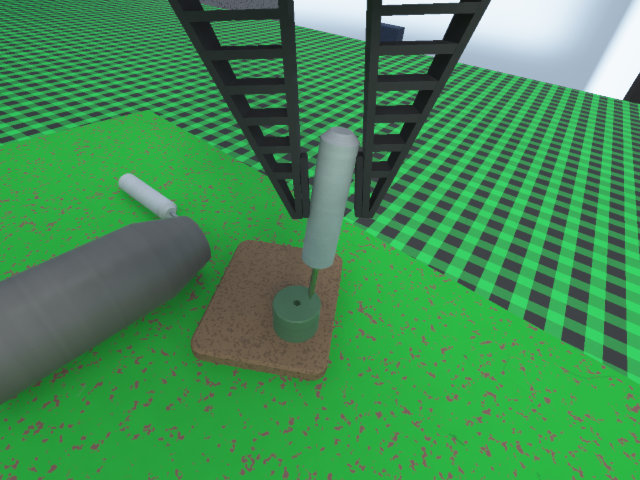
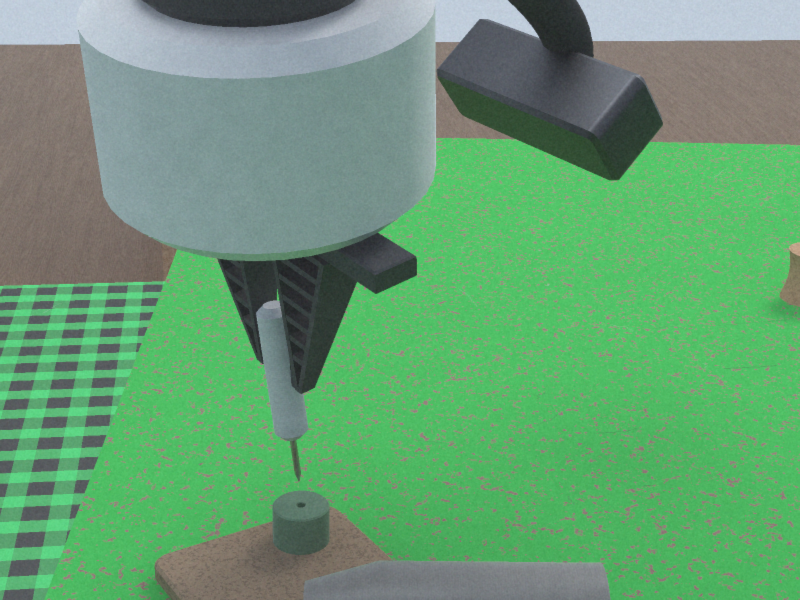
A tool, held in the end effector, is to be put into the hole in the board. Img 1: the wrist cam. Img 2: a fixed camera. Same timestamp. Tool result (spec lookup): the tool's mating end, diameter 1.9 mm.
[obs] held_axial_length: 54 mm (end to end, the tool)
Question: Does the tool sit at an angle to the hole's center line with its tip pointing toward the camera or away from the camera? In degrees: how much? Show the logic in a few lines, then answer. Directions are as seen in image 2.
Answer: If it were straight, the tool would be seen about 59° from end-on
It's seen about 59° from end-on
Its top leans 59 - 59 = 0°
Answer: 0°
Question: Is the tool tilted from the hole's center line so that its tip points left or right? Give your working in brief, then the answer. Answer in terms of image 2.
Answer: Tip at (299, 481)
50 mm back along its center line: (274, 318)
If it were straight, that would be at (297, 317)
The difference has a component of 23.1 px left
At about 3.82 px/mm, that's 23.1 / 3.82 = 6.0 mm
Its top leans asin(6.0 / 50) = 7° that way, so its tip points right
Answer: Right
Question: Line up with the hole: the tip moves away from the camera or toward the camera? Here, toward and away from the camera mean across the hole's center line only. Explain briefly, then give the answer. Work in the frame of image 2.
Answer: Image 2: tip at (299, 481), hole at (300, 504)
Image 1: tip at (309, 299), hole at (296, 302)
Let g be the gap along the axis, d the offset away from image 2's camera, and s the offset to the right in image 2
s ≈ -0.5 mm
In image 2 it looks 6.4 mm out along the axis: 0.85 g + 0.53 d = 6.4
In image 1 it looks 1.2 mm out along the axis: 0.64 g - 0.46 d - 0.61 s = 1.2
Solving: g = 4.7 mm, d = 4.6 mm
Answer: Toward
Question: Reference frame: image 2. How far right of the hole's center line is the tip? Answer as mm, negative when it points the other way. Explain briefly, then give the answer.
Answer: Tip at (299, 481), hole at (300, 504)
Gap along the axis ≈ 4.7 mm
Pushed straight in, it lands at (299, 496)
Its miss has a component of 1.7 px left
Scale that way ≈ 3.61 px/mm
Offset = 1.7 / 3.61 = 0.5 mm
Answer: -0.5
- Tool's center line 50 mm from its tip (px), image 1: (338, 147)
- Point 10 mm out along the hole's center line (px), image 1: (298, 281)
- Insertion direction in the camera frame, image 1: [-0.08, 0.76, 0.64]
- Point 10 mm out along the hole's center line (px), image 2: (300, 473)
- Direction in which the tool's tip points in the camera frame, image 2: [0.10, 0.91, 0.41]
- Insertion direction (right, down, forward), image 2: [-0.02, 0.92, 0.40]
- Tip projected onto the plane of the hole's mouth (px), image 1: (308, 308)
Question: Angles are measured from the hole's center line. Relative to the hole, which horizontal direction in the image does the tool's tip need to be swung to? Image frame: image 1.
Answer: Right
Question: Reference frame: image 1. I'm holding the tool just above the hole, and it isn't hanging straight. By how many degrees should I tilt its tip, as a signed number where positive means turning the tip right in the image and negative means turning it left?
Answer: 4°
